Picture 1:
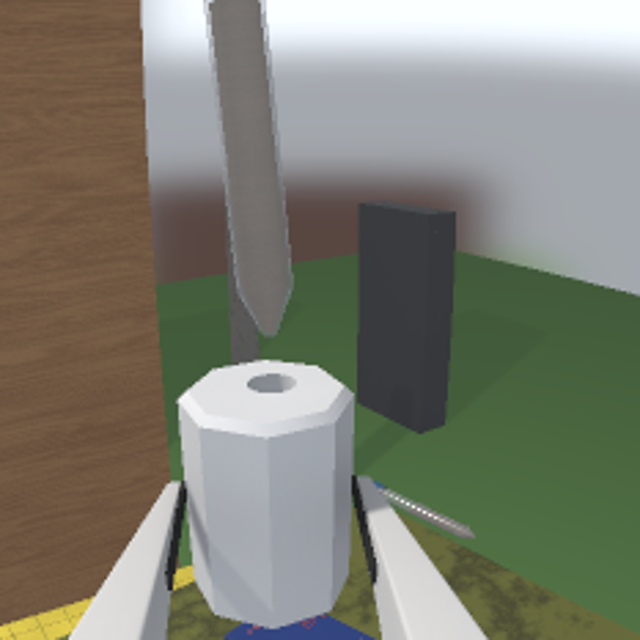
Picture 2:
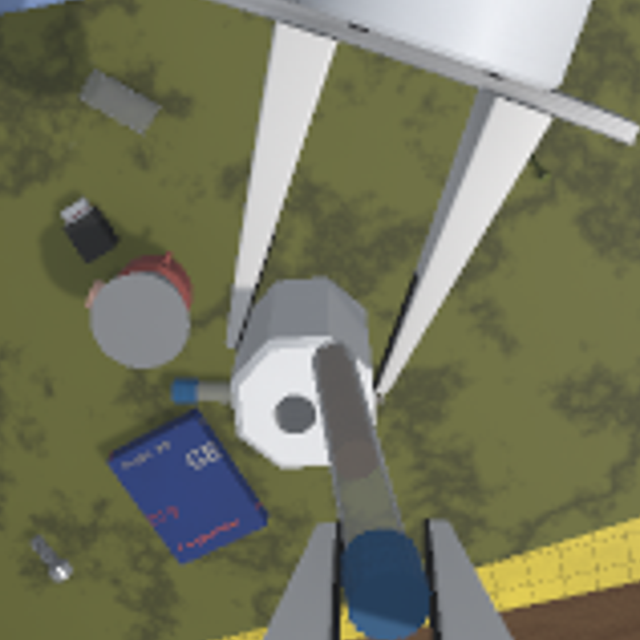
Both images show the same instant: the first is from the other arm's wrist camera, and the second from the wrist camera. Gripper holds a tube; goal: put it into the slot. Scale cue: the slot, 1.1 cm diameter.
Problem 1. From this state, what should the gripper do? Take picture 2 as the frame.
Swing the tube's tail end 4° to the left, pivoting on its tip. Shift the tube 8 mm to the left and 26 mm away from the viewer. Then slide it straight in.
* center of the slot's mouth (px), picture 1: [271, 383]
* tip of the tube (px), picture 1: [269, 334]
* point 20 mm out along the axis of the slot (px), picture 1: [269, 296]
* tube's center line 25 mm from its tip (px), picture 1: [255, 193]
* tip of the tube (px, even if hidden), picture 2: [330, 348]
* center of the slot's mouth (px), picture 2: [295, 414]
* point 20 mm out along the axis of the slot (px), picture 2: [293, 449]
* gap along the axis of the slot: 21 mm
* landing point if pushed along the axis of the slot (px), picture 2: [330, 318]
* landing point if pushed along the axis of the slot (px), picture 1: [273, 440]

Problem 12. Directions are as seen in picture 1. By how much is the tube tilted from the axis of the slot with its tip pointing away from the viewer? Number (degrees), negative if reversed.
+2
